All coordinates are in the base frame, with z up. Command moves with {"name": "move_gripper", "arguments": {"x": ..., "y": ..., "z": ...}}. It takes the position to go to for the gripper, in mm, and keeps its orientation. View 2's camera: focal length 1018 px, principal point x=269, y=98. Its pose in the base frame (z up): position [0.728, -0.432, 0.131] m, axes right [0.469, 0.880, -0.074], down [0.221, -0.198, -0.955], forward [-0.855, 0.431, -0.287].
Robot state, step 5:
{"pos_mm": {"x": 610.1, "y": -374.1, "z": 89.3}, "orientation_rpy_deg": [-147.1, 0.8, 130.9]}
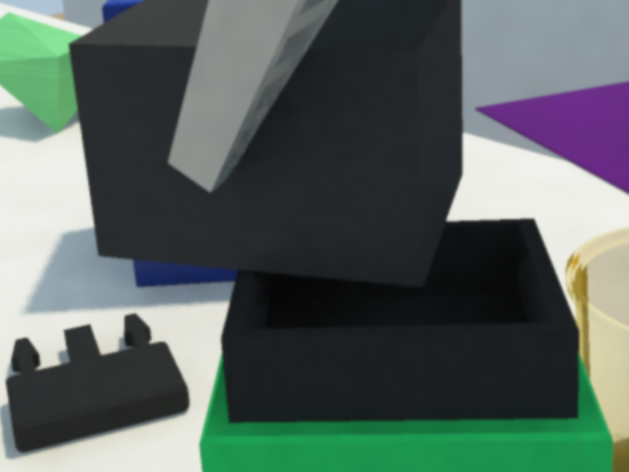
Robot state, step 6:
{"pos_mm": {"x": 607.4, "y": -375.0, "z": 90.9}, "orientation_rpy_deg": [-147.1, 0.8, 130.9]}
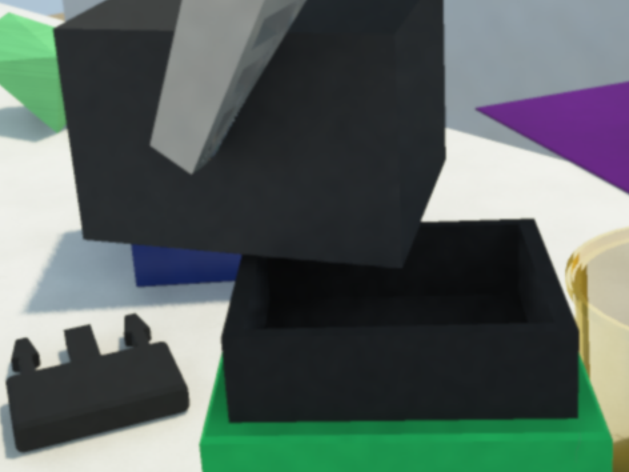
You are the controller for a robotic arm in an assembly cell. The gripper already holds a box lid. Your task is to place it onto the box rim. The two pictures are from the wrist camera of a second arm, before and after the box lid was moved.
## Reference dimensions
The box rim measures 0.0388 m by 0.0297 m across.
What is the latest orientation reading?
[-147.1, 0.8, 130.9]
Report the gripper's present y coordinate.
-375.0 mm
